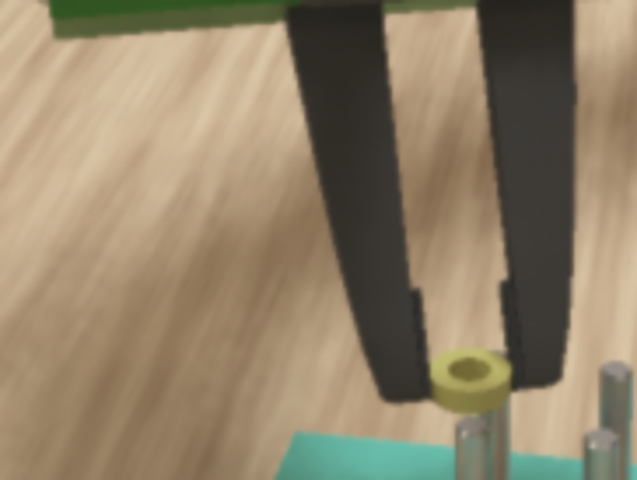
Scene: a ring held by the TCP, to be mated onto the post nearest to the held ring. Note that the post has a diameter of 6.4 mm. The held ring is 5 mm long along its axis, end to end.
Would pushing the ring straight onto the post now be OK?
Yes. It's lined up and straight, so guide it straight on.
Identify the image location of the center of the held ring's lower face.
[469, 393]
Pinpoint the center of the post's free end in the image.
[472, 424]
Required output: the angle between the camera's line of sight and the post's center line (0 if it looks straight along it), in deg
57 degrees
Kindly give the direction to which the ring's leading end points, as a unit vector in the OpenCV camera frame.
[0.00, 0.92, 0.39]
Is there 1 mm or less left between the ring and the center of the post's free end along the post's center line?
no
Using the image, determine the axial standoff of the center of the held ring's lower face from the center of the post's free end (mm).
6.3 mm
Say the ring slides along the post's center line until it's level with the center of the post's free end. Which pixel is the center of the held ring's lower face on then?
[469, 424]
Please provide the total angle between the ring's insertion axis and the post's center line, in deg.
0 degrees
